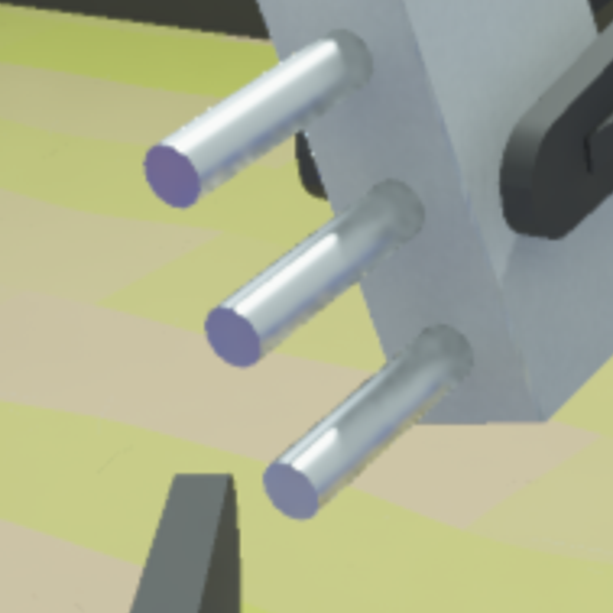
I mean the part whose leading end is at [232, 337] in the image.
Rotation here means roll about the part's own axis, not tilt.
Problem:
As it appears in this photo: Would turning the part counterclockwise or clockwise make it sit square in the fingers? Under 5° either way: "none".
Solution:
Clockwise
